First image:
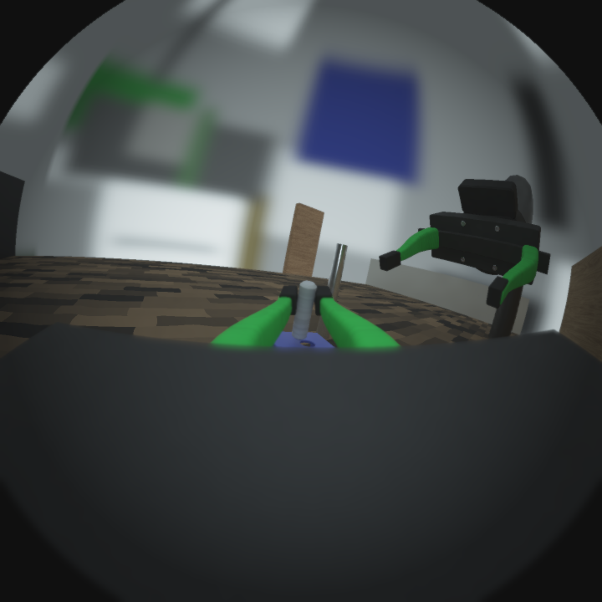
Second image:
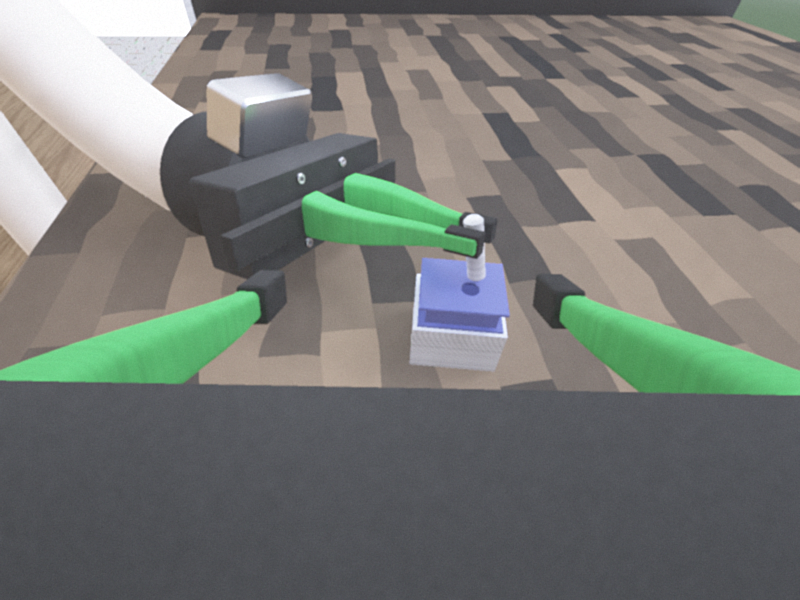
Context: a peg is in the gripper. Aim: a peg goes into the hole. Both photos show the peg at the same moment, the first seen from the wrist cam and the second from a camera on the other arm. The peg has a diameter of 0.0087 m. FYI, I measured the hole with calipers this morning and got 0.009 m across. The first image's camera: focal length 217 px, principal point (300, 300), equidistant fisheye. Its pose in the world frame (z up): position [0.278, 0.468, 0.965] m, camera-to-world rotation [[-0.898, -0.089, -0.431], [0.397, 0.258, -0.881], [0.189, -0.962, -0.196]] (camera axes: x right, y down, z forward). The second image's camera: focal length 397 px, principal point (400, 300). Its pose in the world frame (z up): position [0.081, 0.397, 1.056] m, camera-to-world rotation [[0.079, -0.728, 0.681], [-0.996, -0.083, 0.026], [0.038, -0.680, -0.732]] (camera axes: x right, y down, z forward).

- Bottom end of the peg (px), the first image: (298, 337)
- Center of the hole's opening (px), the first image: (307, 343)
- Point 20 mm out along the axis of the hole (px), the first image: (314, 310)
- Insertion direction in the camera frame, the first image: [-0.19, 0.96, 0.20]
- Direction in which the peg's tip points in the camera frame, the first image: [-0.16, 0.89, 0.43]
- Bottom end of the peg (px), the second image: (476, 278)
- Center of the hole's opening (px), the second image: (470, 288)
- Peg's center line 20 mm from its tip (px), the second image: (474, 243)
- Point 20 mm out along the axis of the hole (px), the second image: (478, 257)
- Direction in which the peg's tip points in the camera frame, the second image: [0.16, 0.77, 0.62]
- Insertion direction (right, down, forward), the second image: [-0.04, 0.68, 0.73]
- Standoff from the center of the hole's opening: 0.0027 m
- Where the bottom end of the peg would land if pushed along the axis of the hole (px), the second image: (475, 281)
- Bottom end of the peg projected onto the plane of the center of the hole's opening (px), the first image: (297, 341)
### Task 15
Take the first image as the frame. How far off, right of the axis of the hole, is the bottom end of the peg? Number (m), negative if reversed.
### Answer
-0.0058
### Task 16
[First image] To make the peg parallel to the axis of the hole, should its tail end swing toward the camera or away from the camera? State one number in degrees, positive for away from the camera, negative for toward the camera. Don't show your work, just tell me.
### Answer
14
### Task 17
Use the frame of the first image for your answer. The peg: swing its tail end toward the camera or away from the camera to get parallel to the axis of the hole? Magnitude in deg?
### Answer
14 deg away
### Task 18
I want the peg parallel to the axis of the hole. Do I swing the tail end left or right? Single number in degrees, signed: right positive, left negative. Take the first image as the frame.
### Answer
0
